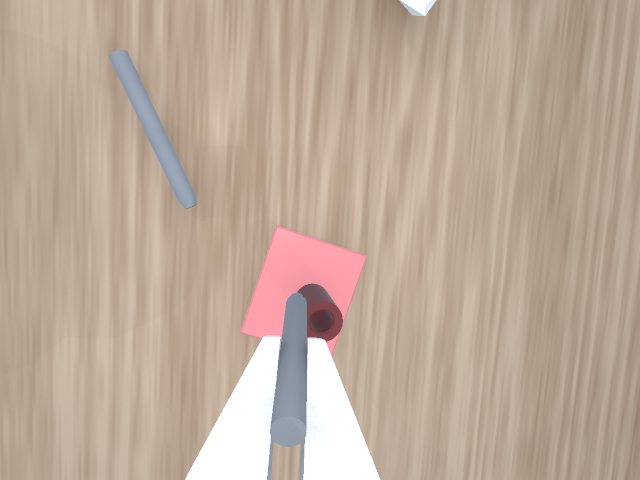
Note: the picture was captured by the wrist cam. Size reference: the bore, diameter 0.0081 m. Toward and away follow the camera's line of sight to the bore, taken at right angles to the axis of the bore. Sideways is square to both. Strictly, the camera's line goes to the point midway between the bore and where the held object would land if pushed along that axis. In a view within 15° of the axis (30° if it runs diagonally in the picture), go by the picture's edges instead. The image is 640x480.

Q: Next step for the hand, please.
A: Swing the grasped dowel's rear end 9° right and 7° to the near side, pivoting on its leading end. Move the grasped dowel 0.50 cm right and 1.13 cm to the far side. Then guide it straight in.
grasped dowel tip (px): (296,298)
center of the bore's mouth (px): (321,321)
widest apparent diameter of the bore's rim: 23 px
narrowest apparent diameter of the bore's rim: 22 px
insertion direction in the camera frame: [-0.13, -0.10, 0.99]
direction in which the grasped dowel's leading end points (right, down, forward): [-0.02, -0.27, 0.96]
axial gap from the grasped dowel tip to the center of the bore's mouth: 0.06 cm
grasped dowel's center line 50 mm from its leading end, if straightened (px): (315,354)
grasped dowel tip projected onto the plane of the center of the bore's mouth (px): (296,298)
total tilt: 12°
